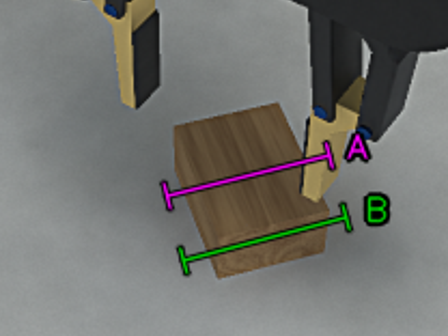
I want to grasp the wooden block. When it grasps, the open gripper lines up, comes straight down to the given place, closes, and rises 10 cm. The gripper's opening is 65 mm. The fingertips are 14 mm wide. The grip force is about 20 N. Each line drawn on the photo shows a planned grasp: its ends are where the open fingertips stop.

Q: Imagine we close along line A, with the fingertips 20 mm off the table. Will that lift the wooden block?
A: Yes.
